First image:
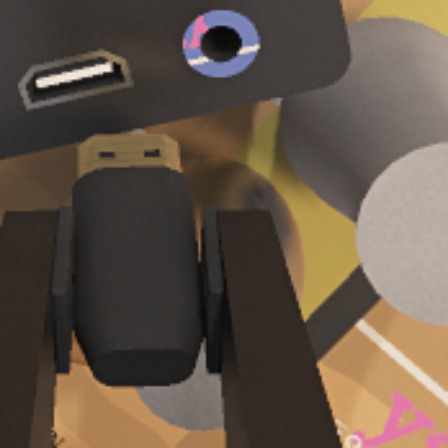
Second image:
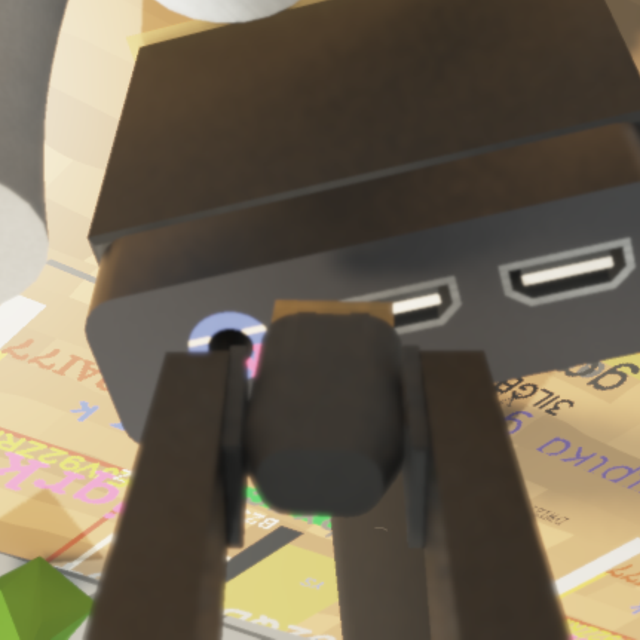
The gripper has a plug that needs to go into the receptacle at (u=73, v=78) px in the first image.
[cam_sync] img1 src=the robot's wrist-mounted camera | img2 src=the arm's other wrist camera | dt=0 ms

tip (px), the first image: (128, 145)
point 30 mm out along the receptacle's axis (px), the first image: (62, 196)
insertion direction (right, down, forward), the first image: [0.02, -0.49, 0.87]
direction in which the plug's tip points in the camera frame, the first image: [-0.03, -0.63, 0.77]
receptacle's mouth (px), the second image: (396, 311)
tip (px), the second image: (334, 317)
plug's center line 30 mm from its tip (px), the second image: (323, 440)
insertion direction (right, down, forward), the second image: [0.02, -0.49, 0.87]
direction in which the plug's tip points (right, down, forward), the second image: [0.07, -0.33, 0.94]
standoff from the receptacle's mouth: 10 mm
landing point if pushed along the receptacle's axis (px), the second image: (333, 274)
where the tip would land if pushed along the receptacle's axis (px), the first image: (128, 110)
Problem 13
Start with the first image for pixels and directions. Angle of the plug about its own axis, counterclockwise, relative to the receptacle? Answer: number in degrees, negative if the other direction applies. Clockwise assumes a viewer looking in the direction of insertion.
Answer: -14.3
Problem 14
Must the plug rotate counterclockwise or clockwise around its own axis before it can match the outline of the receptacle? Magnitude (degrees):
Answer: counterclockwise, 14.3°
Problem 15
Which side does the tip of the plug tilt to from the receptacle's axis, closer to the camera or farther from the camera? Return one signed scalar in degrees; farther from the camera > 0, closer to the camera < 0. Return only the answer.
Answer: -10.0
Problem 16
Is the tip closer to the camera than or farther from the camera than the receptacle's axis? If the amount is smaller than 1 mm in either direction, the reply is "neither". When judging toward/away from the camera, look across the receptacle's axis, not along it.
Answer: farther
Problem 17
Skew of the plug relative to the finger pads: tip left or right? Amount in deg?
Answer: left, 2.7°
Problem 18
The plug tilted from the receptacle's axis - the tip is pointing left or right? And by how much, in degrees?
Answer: left, 3.3°
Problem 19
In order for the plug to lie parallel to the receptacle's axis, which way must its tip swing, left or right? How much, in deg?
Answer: right, 3.3°
